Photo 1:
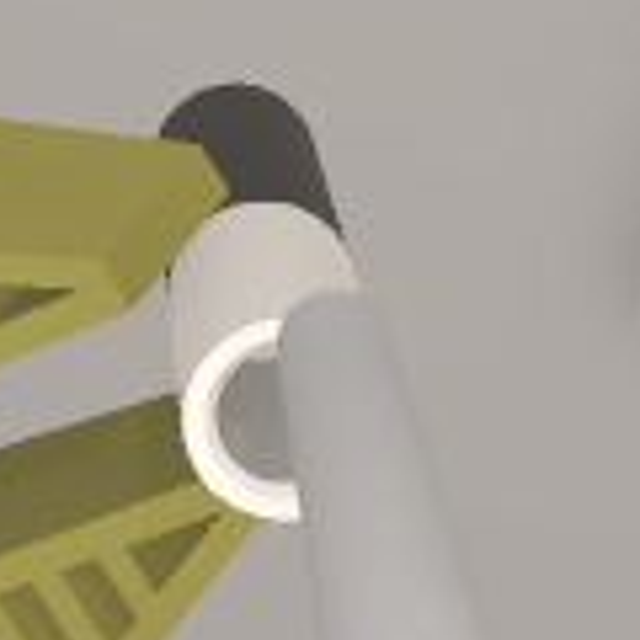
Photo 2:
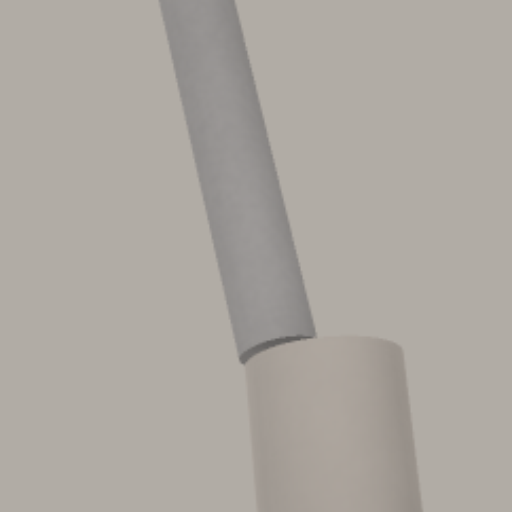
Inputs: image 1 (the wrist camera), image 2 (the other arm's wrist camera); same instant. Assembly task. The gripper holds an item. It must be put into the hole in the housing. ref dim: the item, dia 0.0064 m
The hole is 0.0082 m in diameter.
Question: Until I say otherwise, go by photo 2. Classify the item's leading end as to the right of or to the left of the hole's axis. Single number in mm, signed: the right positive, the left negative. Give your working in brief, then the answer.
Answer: Tip at (278, 351), hole at (324, 361)
Gap along the axis ≈ 2.4 mm
Pushed straight in, it lands at (281, 381)
Its miss has a component of 44.2 px to the left
Scale that way ≈ 13.1 px/mm
Offset = 44.2 / 13.1 = 3.4 mm
=> -3.4
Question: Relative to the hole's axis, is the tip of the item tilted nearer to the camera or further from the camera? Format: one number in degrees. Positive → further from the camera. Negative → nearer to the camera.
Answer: -1
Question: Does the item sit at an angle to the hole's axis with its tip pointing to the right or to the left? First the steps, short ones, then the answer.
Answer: Tip at (278, 351)
30 mm back along its center line: (202, 27)
If it were straight, that would be at (247, 15)
The difference has a component of 46.0 px to the left
At about 11.76 px/mm, that's 46.0 / 11.76 = 3.9 mm
Its back end leans asin(3.9 / 30) = 7° that way, so its tip points to the right
=> right
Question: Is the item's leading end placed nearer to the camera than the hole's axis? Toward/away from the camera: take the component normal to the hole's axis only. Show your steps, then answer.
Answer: Photo 2: tip at (278, 351), hole at (324, 361)
Photo 1: tip at (333, 346), hole at (289, 419)
Let g be the gap along the axis, d the offset away from photo 2's camera, and s the offset to the right in photo 2
s ≈ -3.4 mm
In photo 2 it looks 1.1 mm out along the axis: 0.96 g - 0.29 d = 1.1
In photo 1 it looks 3.2 mm across the axis (right is positive): 0.96 d + 0.27 s = 3.2
Solving: g = 2.4 mm, d = 4.3 mm
=> no
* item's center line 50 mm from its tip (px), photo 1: (385, 561)
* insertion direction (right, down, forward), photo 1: [-0.09, -0.23, 0.97]
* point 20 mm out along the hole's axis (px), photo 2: (299, 120)
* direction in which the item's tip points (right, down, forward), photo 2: [0.23, 0.92, -0.32]
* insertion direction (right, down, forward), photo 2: [0.10, 0.95, -0.30]
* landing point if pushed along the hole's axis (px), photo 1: (330, 333)
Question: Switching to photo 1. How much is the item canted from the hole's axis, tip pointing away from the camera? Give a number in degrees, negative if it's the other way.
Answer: 8
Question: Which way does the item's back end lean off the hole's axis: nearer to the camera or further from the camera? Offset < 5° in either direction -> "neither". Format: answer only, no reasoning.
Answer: nearer
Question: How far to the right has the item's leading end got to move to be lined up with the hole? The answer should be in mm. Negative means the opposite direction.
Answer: -3.4
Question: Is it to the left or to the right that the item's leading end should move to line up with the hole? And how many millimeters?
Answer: left, 3.4 mm
